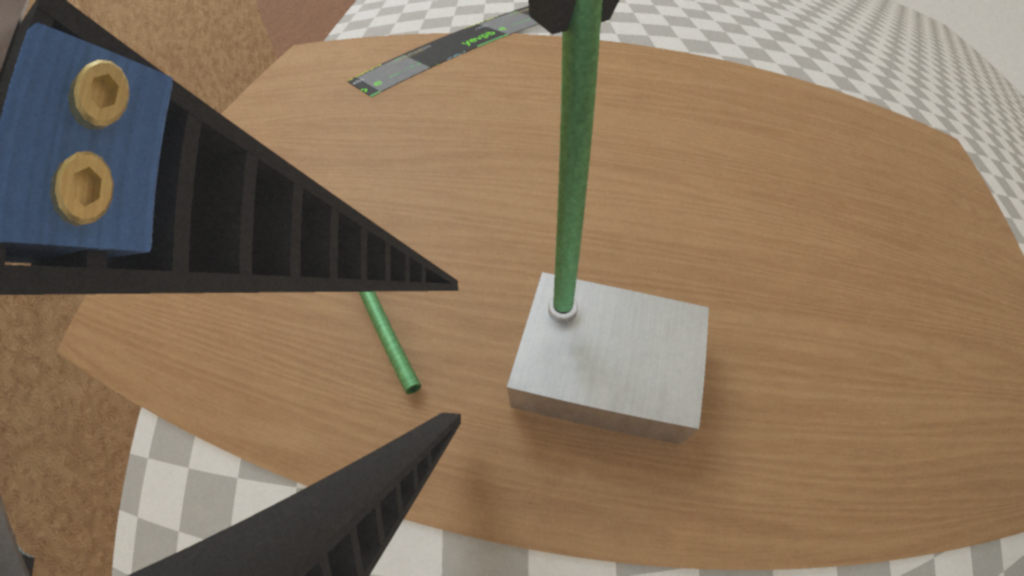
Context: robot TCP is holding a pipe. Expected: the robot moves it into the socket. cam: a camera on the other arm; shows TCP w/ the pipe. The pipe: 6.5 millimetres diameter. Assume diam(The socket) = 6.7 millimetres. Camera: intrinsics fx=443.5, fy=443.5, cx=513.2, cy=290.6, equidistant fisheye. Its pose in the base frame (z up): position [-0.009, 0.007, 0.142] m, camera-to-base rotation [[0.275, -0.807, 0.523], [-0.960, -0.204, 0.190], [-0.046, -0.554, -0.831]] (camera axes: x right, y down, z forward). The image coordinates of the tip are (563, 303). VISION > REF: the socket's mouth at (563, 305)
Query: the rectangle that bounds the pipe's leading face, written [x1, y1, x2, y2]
[553, 294, 573, 312]
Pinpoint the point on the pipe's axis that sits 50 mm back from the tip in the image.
(572, 183)
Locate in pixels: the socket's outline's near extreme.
(562, 314)
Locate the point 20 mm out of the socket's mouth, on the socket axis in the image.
(566, 269)
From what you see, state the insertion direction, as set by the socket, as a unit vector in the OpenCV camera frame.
[0.05, 0.55, 0.83]
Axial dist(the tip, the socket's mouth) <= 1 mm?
No
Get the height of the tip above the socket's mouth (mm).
8.4 mm
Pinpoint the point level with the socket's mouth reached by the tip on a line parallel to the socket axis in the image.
(562, 316)
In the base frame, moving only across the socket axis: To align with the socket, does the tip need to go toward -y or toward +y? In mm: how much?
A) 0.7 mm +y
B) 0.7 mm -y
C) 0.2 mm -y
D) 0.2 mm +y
A
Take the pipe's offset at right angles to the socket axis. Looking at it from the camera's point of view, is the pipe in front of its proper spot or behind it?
front
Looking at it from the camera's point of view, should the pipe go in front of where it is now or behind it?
behind
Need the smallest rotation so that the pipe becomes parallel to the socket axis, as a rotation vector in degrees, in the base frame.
[0, 0, 0]
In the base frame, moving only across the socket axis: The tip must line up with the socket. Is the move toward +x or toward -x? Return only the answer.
+x
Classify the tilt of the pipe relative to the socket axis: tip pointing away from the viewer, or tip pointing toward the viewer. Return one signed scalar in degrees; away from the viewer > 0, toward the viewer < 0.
0.0
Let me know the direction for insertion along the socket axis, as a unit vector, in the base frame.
[0.00, 0.00, -1.00]
